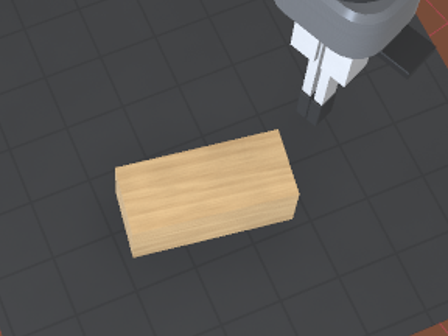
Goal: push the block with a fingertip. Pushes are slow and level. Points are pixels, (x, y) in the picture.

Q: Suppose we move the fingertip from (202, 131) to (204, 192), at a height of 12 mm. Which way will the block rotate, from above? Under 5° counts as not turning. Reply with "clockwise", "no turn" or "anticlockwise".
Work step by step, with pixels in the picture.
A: In the picture, it goes mostly down.
The center of mass is at (205, 193). Projected to the push's height, it's at (204, 198).
The push's line passes through the center of mass.
Pushing down, through the center of mass, slides it with almost no turn.
Answer: no turn
